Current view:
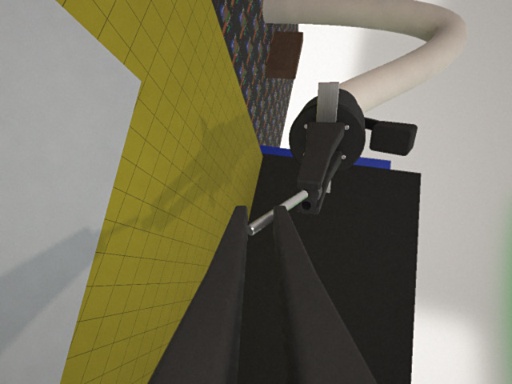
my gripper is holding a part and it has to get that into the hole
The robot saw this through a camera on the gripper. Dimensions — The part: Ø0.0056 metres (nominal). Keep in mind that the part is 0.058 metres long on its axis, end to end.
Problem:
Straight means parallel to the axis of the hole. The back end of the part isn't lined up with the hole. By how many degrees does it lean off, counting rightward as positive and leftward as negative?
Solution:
-18°

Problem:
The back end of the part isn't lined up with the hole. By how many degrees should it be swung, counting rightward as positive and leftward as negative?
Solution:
+18°

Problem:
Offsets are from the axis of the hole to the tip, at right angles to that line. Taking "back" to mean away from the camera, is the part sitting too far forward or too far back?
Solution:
too far forward

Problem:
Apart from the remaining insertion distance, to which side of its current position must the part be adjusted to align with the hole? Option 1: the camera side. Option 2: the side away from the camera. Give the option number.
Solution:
2

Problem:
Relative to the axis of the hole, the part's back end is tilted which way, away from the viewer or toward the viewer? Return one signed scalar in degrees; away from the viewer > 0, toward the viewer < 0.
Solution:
7

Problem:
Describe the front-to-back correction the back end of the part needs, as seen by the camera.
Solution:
Leaning toward the camera

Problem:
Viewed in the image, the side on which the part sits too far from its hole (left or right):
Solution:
Left

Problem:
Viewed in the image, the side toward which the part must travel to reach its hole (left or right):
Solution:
Right
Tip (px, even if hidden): [304, 194]
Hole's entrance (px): [305, 205]
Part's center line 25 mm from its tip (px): [284, 207]
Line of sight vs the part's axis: 35°
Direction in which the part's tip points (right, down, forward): [0.62, -0.32, 0.72]
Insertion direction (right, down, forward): [0.32, -0.35, 0.88]
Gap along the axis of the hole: 2.6 mm
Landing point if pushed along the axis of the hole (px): [305, 192]
